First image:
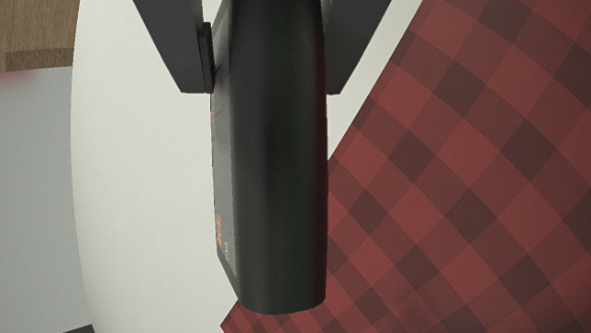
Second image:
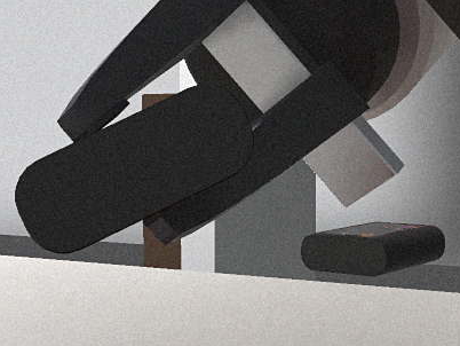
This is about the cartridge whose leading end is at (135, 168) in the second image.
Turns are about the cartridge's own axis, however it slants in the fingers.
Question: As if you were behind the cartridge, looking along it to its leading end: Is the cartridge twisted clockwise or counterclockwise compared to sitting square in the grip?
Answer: Counterclockwise

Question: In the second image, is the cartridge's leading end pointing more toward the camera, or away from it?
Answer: Toward

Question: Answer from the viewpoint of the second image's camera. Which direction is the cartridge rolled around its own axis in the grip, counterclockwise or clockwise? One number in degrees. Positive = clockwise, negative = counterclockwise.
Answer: 15.5

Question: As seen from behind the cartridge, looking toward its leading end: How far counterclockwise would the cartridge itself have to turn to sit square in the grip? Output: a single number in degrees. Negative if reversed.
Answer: -15.5
